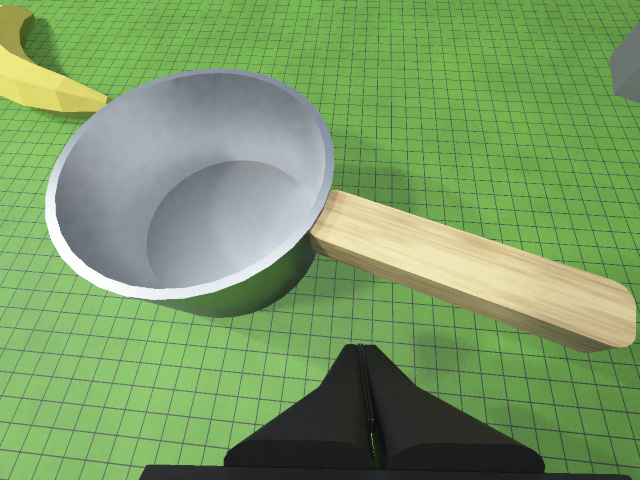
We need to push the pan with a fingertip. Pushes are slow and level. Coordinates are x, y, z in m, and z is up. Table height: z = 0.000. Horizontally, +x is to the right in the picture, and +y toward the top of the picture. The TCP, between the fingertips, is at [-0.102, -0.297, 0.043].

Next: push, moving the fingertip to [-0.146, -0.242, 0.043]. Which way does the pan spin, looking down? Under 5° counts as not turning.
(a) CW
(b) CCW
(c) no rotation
c

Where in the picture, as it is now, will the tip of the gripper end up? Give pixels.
[246, 209]
